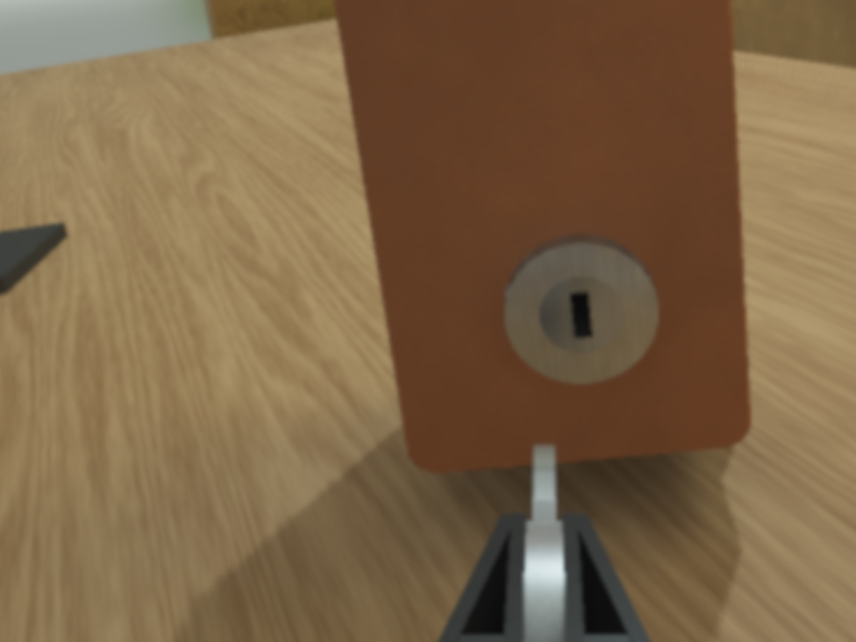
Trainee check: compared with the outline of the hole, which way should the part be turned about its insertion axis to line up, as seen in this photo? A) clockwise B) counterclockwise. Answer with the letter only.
B
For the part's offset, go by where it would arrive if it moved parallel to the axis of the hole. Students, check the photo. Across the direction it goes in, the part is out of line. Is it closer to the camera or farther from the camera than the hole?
Farther
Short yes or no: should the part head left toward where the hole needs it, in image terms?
No
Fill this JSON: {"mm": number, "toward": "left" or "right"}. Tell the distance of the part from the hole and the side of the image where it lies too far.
{"mm": 6.5, "toward": "left"}
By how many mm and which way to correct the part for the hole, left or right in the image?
6.5 mm right
